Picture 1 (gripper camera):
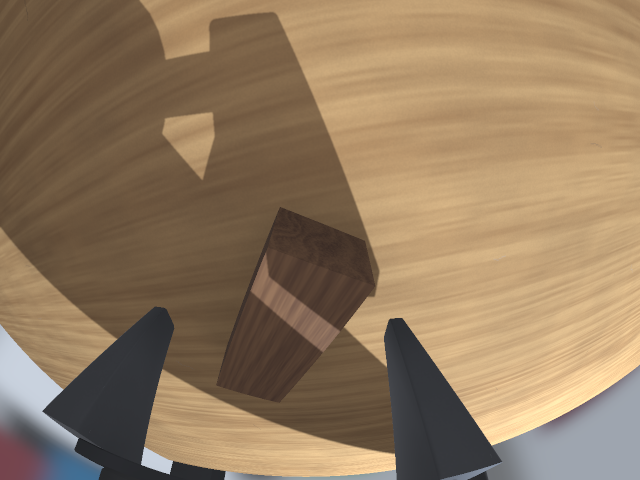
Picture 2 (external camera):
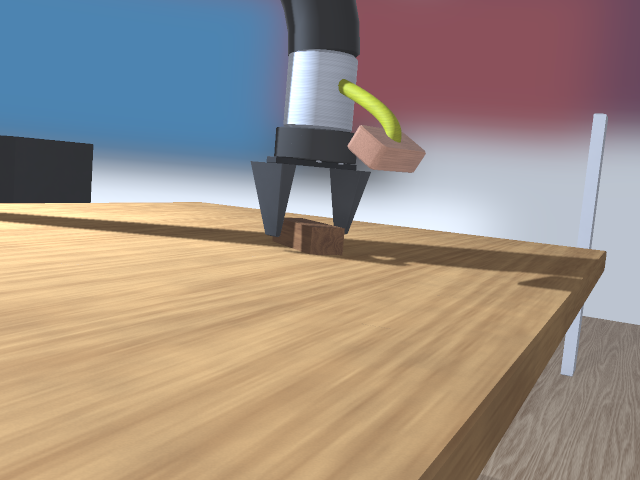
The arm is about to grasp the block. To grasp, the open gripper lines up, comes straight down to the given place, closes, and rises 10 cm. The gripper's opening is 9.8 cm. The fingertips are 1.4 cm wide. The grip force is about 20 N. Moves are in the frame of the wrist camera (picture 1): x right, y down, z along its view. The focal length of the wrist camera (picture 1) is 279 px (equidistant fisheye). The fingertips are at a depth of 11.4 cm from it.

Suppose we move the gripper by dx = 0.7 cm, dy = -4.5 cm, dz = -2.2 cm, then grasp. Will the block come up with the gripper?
No.

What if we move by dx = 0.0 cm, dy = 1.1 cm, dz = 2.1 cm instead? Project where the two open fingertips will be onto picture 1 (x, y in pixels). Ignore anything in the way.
(190, 327) and (376, 335)

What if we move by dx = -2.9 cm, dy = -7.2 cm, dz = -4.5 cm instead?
(59, 144) and (319, 110)

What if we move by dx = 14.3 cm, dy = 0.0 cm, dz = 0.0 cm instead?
(477, 316) and (591, 299)

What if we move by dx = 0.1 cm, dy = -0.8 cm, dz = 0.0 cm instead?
(169, 301) and (388, 311)
